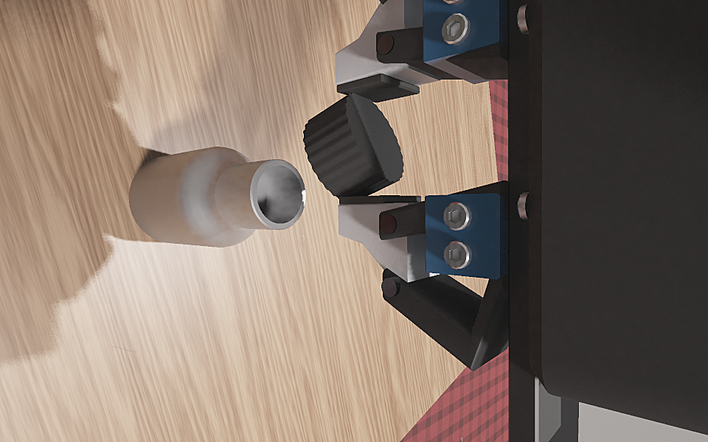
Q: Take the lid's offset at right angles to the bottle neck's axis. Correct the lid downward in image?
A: Yes
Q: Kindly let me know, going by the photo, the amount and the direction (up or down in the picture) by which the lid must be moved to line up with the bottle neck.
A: Down, 8.7 mm
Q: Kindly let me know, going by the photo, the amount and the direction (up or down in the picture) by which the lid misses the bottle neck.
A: Up, 8.7 mm
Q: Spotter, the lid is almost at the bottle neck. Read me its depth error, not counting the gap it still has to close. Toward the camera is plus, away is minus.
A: -9.1 mm
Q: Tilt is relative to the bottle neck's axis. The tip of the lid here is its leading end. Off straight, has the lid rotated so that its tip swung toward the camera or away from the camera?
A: Toward the camera
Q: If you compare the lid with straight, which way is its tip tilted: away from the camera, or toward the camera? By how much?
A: Toward the camera, 11 degrees
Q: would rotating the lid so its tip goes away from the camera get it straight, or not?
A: yes
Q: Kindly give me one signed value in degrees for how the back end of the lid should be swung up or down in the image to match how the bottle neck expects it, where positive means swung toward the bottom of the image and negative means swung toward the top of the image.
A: +20°
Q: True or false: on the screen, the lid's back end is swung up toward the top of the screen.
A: True
